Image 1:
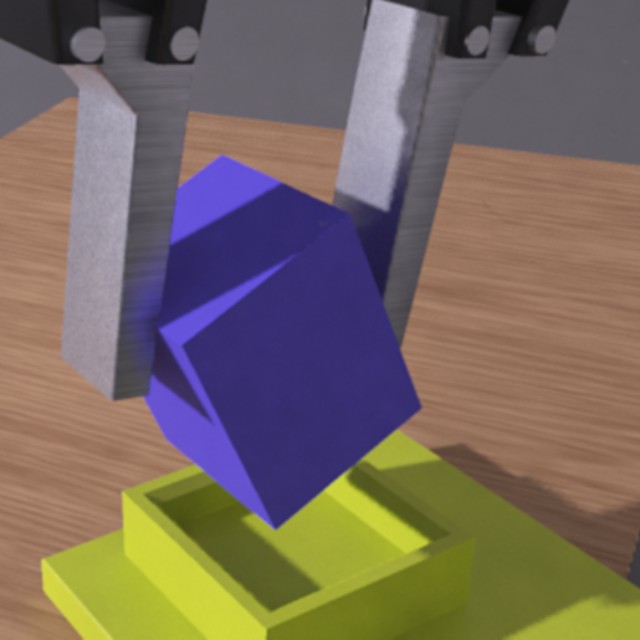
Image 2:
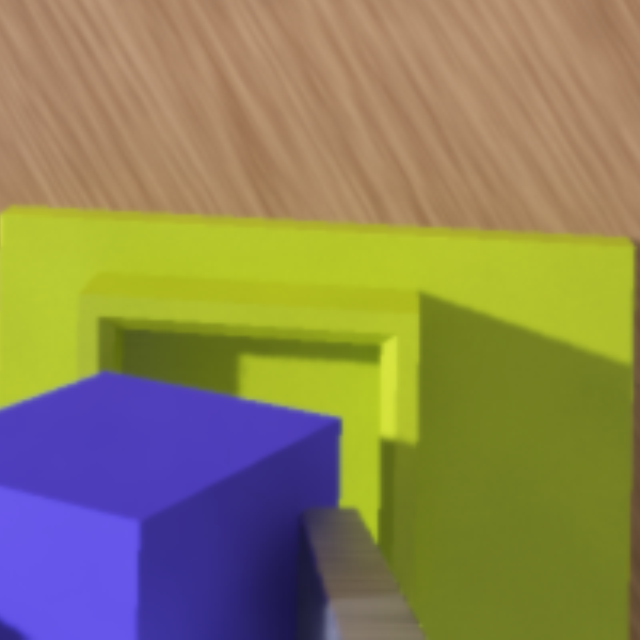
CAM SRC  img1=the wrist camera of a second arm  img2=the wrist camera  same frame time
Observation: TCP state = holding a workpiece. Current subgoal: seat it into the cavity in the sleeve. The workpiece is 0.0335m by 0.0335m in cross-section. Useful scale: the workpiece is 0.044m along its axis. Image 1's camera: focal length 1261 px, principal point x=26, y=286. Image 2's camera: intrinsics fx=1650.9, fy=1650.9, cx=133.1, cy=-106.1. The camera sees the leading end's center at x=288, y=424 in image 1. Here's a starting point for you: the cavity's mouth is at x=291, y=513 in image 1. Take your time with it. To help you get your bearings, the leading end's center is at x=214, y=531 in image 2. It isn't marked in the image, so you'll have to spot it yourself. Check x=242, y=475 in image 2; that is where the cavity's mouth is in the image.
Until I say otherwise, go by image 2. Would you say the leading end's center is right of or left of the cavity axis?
left
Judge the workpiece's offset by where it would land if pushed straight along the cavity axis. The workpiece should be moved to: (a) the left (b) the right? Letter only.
b
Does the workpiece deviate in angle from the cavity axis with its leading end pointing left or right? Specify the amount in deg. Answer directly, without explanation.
right, 22.9°
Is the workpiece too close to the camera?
No.
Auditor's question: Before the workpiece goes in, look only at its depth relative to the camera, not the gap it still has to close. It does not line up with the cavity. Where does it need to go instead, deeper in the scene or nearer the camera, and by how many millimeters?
Nearer the camera, 1 mm
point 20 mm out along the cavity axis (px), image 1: x=294, y=423
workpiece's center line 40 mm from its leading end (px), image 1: x=212, y=261
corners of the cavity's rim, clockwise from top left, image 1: x=156, y=495, x=307, y=439, x=434, y=532, x=271, y=602
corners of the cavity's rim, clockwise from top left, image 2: x=112, y=331, x=381, y=348, x=375, y=624, x=105, y=600
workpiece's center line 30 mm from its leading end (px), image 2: x=75, y=609
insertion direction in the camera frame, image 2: [0.16, 0.02, 0.99]
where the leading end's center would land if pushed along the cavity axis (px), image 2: x=231, y=477
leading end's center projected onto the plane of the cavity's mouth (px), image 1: x=285, y=516
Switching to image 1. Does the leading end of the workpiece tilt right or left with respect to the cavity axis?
right
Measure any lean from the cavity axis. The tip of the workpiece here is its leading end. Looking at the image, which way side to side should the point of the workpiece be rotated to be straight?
Left
